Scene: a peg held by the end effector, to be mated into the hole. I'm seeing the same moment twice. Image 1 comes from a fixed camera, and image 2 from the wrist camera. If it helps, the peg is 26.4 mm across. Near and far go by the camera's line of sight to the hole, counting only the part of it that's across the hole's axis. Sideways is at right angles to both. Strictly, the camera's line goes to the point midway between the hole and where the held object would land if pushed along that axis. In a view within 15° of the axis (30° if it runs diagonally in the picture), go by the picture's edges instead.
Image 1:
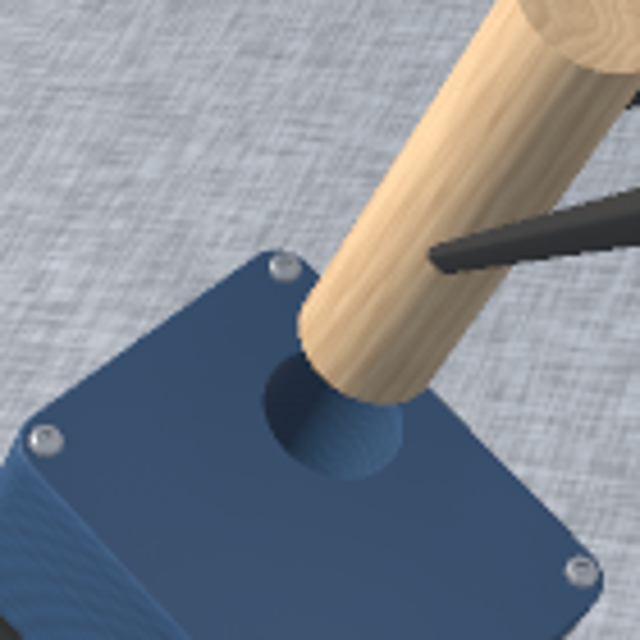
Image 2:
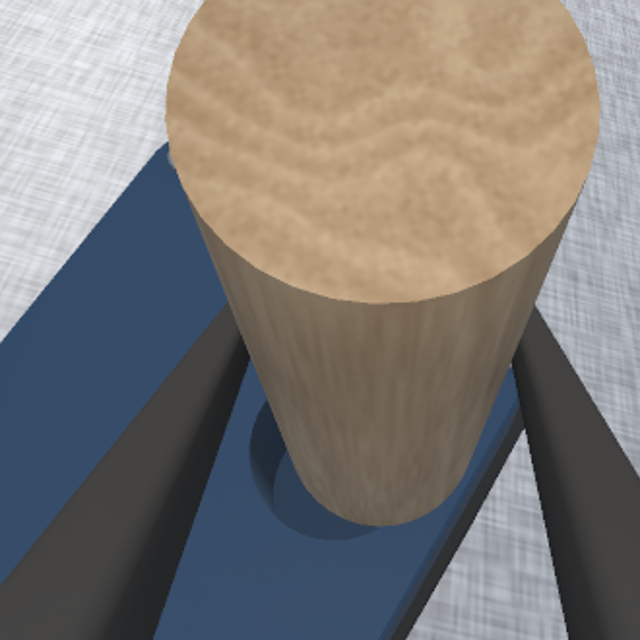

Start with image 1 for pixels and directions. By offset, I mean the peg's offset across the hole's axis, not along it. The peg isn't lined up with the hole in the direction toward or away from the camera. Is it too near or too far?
Too far
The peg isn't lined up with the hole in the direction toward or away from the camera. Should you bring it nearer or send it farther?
Nearer
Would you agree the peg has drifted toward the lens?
No
